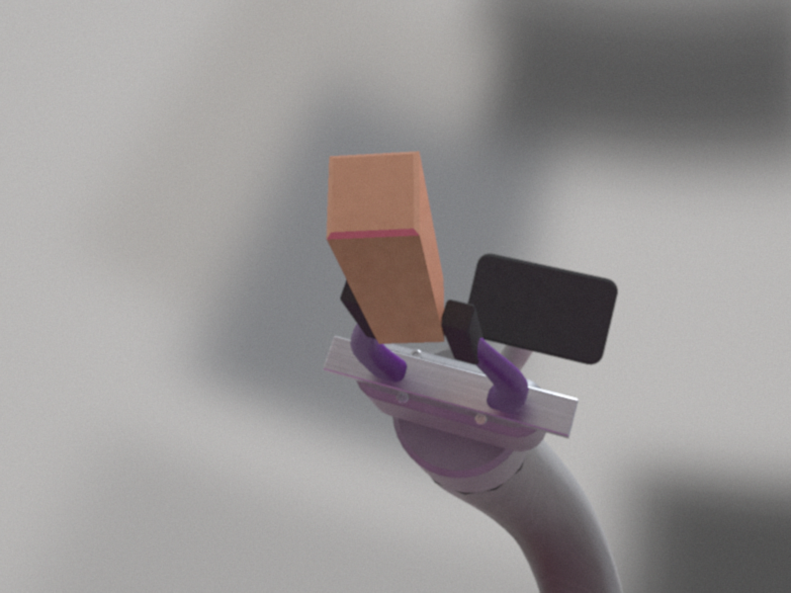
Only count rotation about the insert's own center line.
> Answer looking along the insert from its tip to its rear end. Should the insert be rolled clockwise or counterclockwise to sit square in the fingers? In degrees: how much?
17° clockwise

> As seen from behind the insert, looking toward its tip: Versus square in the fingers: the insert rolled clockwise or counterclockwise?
Clockwise

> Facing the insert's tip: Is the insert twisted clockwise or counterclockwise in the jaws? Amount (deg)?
17° counterclockwise

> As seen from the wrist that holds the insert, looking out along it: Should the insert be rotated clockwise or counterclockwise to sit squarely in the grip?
Counterclockwise
